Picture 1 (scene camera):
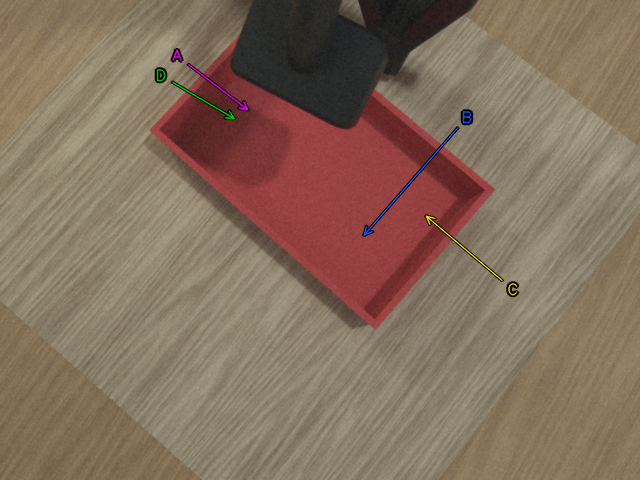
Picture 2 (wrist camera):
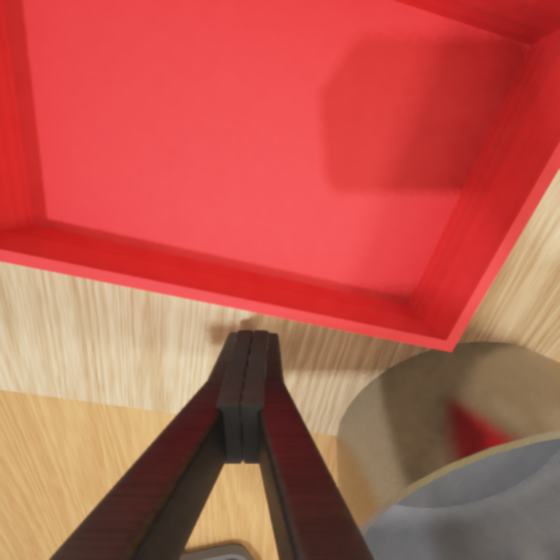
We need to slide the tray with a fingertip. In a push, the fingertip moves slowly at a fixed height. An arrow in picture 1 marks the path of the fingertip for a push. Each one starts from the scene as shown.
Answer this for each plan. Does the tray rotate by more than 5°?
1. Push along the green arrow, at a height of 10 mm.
No.
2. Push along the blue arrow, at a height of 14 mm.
Yes.
